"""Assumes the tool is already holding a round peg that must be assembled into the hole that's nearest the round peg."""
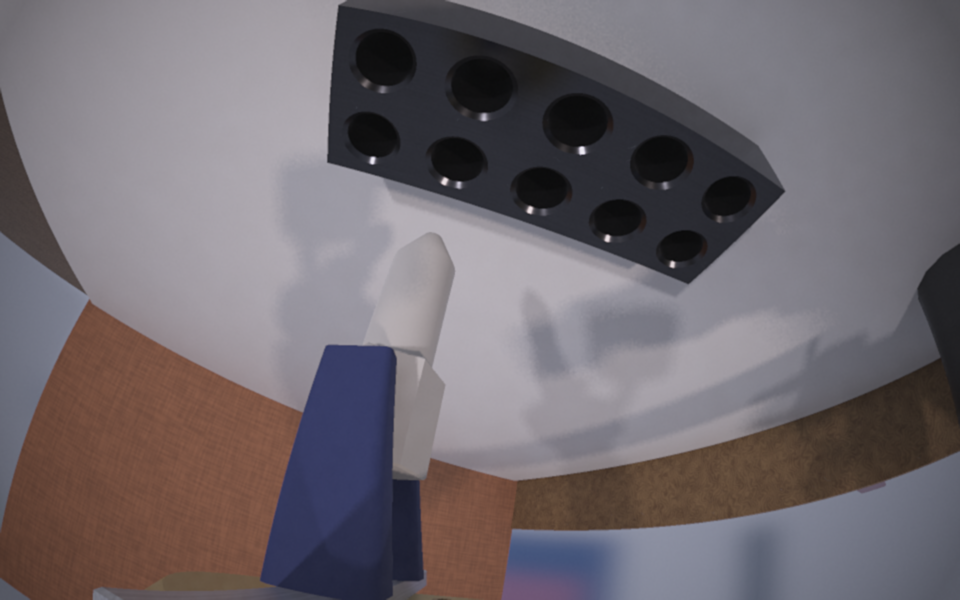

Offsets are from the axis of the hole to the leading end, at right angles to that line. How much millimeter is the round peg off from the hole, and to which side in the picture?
1 mm to the right
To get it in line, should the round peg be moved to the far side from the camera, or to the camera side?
To the far side from the camera, 3 mm.
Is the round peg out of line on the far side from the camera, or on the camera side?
On the camera side, 3 mm.
